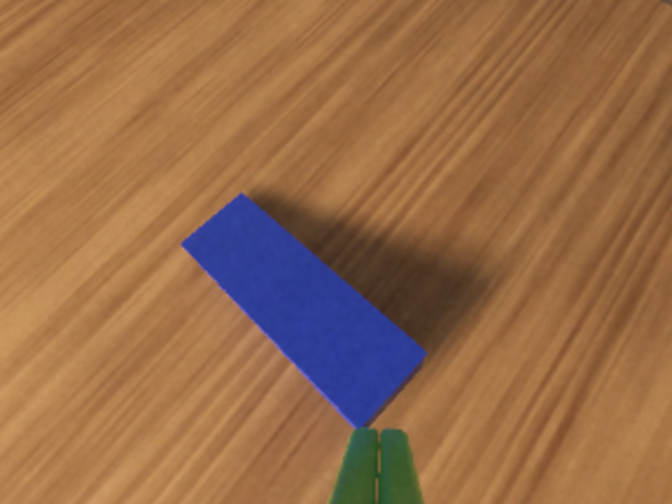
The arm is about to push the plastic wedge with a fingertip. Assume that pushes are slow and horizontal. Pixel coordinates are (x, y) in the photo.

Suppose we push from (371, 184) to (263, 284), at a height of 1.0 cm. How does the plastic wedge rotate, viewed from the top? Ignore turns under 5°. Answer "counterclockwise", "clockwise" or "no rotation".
counterclockwise
